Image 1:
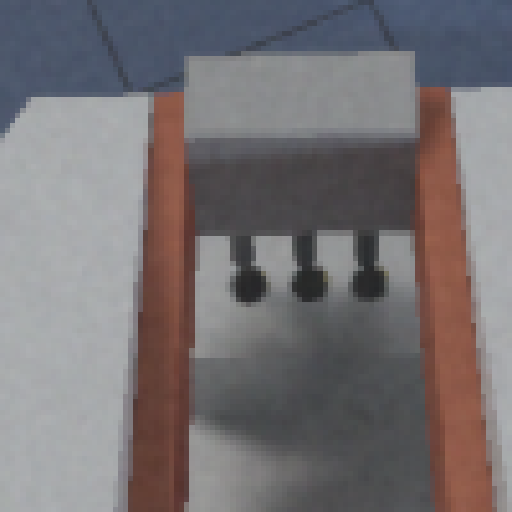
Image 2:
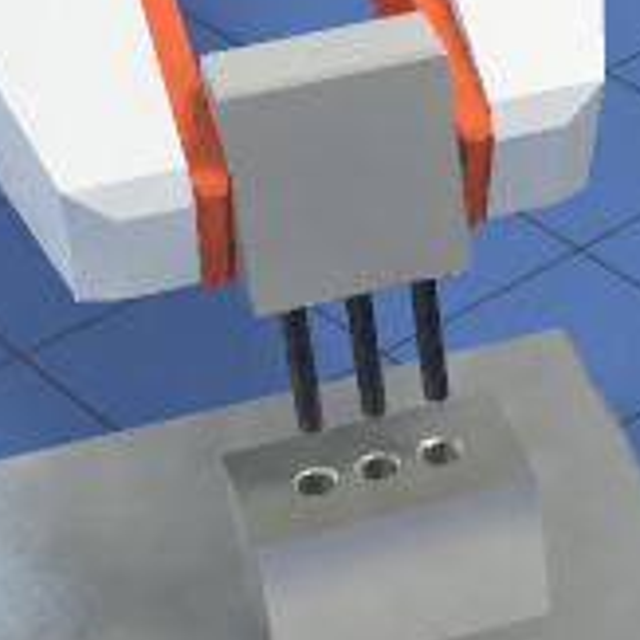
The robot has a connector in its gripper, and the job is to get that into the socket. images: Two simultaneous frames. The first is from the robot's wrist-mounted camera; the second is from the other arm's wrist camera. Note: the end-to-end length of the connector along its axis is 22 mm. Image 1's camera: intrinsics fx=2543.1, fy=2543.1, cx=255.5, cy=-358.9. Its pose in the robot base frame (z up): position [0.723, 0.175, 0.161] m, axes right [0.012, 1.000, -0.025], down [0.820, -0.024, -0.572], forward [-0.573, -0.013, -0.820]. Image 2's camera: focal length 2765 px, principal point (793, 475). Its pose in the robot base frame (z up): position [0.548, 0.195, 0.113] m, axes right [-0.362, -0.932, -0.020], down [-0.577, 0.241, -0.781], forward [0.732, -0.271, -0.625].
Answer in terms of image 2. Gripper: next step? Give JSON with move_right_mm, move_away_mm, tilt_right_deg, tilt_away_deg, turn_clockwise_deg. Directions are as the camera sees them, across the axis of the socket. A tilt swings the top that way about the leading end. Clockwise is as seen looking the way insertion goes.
{"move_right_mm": -0.2, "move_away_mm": 0.0, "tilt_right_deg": 0, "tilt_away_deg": 0, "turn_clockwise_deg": 0}
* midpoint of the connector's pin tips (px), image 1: (304, 257)
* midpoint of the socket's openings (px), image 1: (309, 283)
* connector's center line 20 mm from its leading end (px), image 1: (301, 111)
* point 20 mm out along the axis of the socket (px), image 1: (306, 142)
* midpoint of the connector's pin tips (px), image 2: (374, 410)
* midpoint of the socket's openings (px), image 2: (378, 466)
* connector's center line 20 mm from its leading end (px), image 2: (328, 89)
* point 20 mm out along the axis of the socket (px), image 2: (333, 157)
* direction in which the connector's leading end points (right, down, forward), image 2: [0.02, 0.78, 0.62]
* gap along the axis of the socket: 4 mm
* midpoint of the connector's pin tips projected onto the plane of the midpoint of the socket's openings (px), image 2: (382, 465)
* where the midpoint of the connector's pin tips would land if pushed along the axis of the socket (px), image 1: (305, 282)
